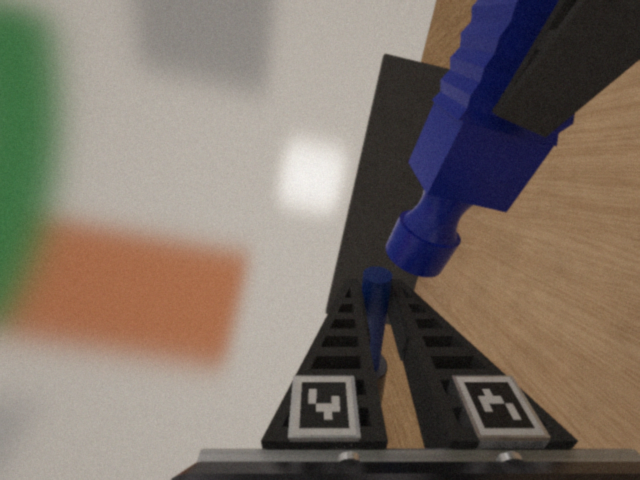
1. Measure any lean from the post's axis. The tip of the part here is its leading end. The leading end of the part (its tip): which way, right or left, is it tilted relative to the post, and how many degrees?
Left, 15°

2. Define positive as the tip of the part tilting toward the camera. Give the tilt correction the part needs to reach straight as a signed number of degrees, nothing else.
3

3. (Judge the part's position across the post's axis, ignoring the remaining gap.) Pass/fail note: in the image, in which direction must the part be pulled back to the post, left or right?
Left
